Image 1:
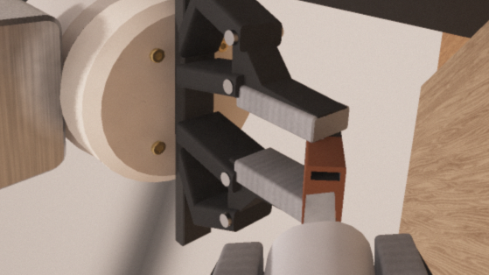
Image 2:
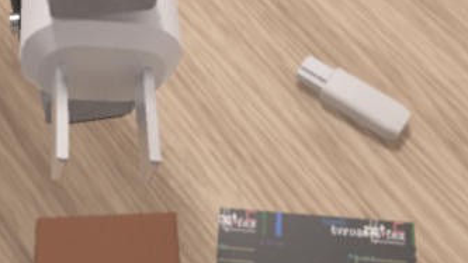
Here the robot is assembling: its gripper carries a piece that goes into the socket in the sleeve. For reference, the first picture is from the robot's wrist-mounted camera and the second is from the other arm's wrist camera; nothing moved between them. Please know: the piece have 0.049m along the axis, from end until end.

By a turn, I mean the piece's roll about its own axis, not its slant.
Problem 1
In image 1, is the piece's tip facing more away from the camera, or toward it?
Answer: away
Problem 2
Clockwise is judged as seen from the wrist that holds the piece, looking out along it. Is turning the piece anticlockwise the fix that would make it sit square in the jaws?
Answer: no
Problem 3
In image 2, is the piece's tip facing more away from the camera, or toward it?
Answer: toward
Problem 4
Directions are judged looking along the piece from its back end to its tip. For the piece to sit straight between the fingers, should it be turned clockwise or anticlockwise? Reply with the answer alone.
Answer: clockwise
